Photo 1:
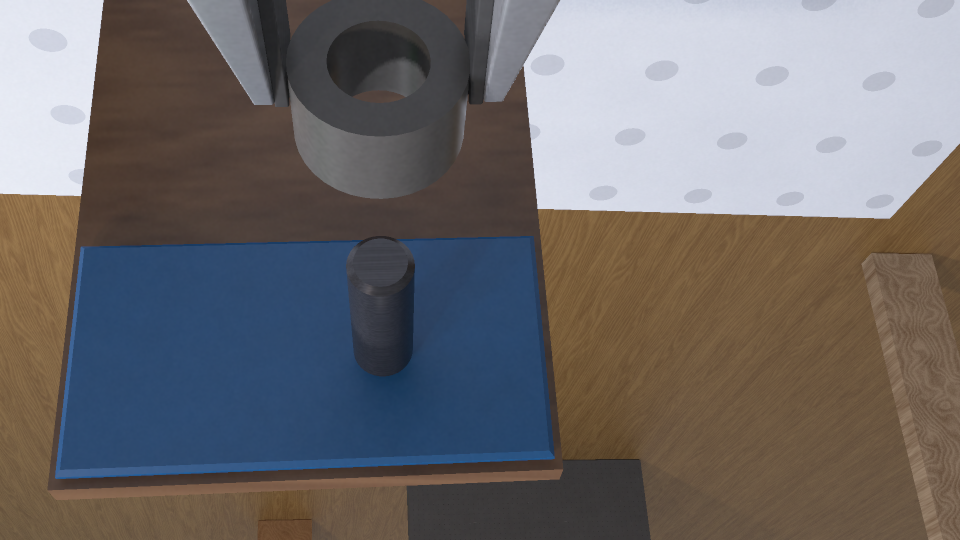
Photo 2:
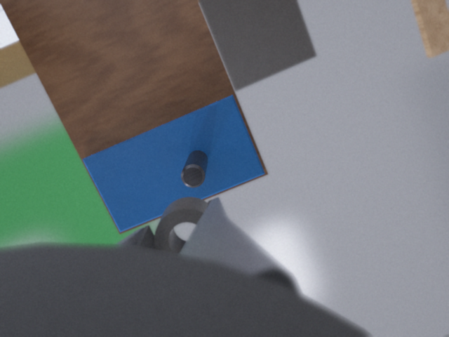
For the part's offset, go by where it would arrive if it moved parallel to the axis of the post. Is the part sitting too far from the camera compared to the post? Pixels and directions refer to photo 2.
Yes
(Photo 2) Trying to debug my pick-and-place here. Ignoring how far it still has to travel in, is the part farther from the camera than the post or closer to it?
Farther
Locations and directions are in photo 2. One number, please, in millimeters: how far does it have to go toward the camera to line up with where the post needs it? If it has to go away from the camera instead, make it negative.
+3.9 mm
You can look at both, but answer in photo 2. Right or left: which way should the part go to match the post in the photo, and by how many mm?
Left, 3.5 mm
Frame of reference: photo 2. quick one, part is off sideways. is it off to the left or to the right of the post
to the right
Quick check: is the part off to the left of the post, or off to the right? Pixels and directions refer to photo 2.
It's off to the right.
